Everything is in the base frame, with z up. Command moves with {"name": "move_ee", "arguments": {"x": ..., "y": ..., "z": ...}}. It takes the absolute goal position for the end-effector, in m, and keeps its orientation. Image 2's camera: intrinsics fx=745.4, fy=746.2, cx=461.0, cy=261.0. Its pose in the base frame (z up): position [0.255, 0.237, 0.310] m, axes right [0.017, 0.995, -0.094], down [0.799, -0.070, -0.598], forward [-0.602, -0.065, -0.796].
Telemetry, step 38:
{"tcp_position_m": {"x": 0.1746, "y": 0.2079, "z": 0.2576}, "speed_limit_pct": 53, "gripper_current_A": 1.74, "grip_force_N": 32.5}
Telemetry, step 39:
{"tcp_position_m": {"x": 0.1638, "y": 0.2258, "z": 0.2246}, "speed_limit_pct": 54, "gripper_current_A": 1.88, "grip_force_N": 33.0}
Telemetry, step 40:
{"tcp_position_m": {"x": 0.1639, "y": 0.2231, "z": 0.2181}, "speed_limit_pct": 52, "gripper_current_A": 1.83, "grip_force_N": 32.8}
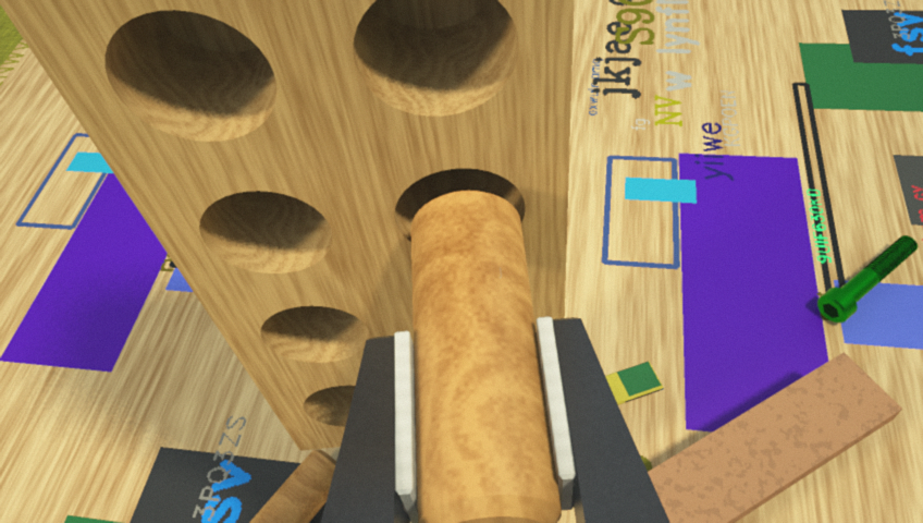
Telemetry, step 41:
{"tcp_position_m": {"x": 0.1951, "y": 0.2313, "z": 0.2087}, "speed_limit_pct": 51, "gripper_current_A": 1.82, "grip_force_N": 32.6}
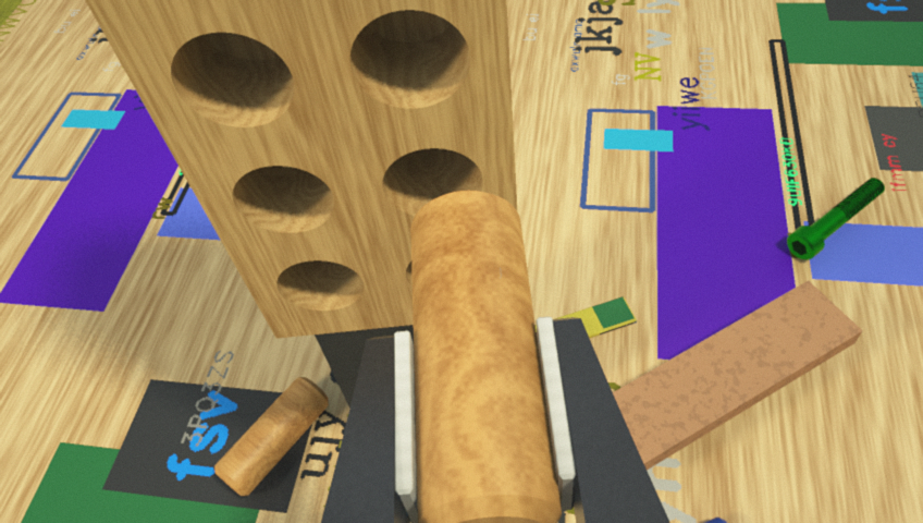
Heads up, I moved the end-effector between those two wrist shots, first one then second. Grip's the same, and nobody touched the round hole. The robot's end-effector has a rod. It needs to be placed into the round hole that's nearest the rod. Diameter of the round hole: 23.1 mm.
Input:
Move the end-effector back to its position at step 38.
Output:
{"name": "move_ee", "arguments": {"x": 0.1746, "y": 0.2079, "z": 0.2576}}
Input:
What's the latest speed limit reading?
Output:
51%
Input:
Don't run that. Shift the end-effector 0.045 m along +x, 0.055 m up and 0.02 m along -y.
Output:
{"name": "move_ee", "arguments": {"x": 0.2401, "y": 0.2113, "z": 0.2637}}
